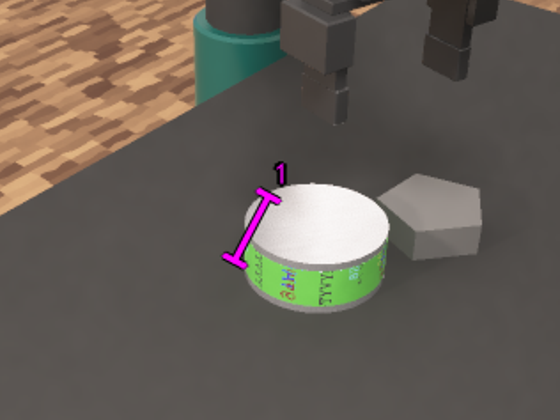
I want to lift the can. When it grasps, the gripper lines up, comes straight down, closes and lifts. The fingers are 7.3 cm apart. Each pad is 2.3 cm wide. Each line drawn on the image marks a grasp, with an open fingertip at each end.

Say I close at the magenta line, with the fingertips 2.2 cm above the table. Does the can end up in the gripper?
No
